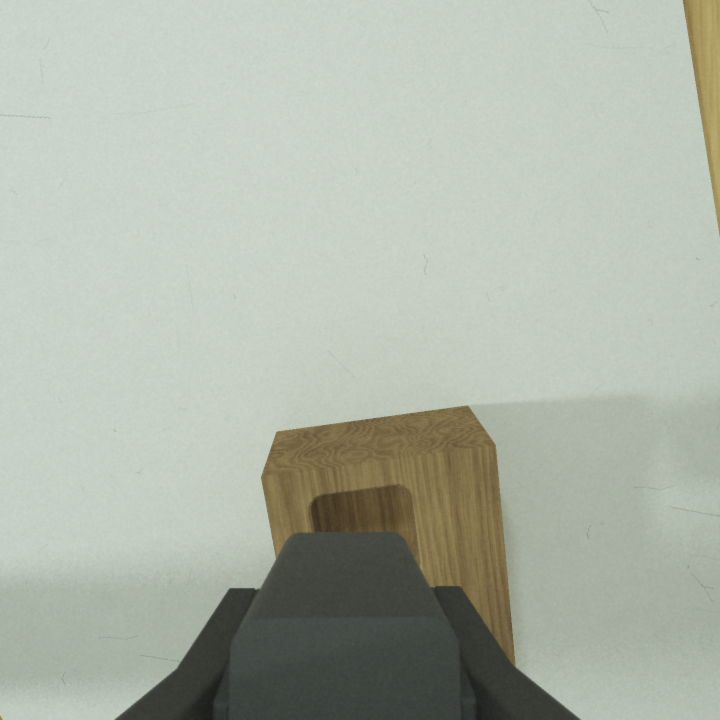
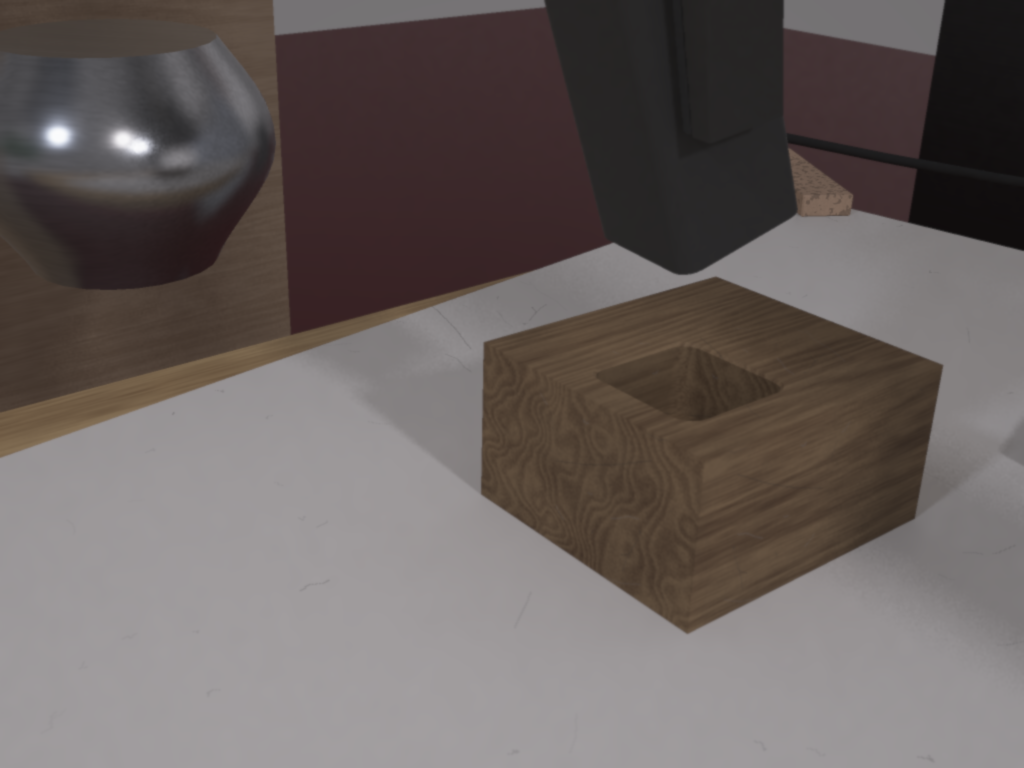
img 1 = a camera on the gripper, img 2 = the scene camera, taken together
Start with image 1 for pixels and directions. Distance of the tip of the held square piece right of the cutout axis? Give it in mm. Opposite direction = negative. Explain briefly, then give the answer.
Tip at [345, 596], cutout at [366, 537]
Gap along the axis ≈ 37.8 mm
Pushed straight in, it lands at [345, 519]
Its miss has a component of 20.2 px left
Scale that way ≈ 3.34 px/mm
Offset = 20.2 / 3.34 = 6.0 mm
Final answer: -6.0
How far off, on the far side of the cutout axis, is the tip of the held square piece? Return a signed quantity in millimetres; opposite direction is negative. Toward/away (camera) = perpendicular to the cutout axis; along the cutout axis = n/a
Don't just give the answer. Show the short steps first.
Image 1: tip at [345, 596], cutout at [366, 537]
Image 2: tip at [698, 221], cutout at [687, 378]
Let g be the gap along the axis, d the offset away from image 1's camera, and s the offset to the right in image 1
s ≈ -6.1 mm
In image 1 it looks 12.8 mm out along the axis: 0.49 g + 0.87 d + 0.03 s = 12.8
In image 2 it looks 30.8 mm out along the axis: 0.91 g + 0.27 d + 0.31 s = 30.8
Solving: g = 37.8 mm, d = -6.4 mm
Final answer: -6.4
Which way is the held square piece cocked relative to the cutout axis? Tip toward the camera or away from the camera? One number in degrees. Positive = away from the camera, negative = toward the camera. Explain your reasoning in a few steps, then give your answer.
If it were straight, the held square piece would be seen about 34° from end-on
It's seen about 15° from end-on
Its back end leans 34 - 15 = 19° toward the camera, so its tip points away from the camera
Final answer: 19
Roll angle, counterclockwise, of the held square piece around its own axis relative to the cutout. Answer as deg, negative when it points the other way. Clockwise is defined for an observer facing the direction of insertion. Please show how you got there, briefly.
Across its tip, its midline runs from [282, 597] to [408, 595]
Matched to the cutout, that would run from [283, 606] to [407, 586]
So it's rolled about 8° clockwise
Final answer: -8
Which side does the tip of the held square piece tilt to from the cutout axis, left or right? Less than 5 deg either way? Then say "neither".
neither
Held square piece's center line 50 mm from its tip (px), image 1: [345, 689]
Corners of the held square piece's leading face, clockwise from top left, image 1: [283, 532], [407, 531], [408, 661], [281, 663]
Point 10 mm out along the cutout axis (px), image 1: [367, 555]
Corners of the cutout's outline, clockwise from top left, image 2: [587, 371], [687, 340], [789, 386], [688, 423]
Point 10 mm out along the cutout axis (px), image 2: [691, 336]
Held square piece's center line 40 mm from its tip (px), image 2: [658, 28]
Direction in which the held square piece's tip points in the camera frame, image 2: [0.26, 0.79, 0.55]
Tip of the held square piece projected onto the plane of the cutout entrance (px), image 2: [682, 395]
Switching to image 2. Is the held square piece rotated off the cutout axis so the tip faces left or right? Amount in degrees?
Right, 15 deg
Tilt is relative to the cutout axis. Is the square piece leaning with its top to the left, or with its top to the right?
Top to the left
